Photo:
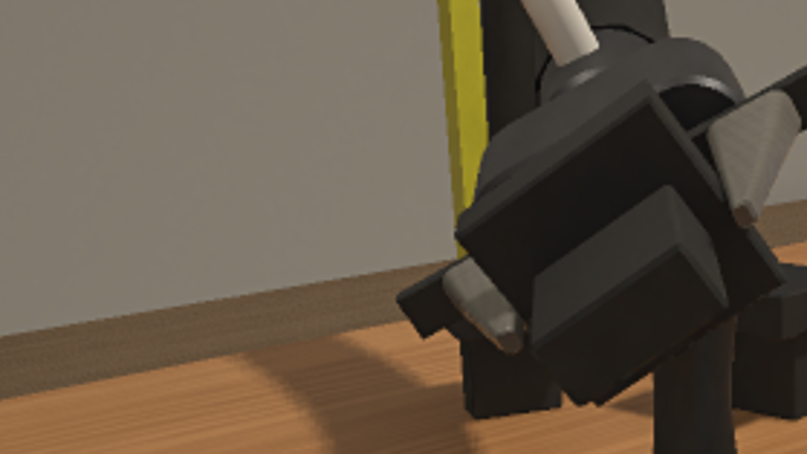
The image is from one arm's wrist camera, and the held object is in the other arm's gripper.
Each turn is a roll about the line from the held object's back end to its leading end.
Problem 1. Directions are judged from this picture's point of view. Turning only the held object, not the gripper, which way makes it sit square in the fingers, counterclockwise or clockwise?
clockwise

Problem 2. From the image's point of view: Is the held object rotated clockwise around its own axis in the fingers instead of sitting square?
no
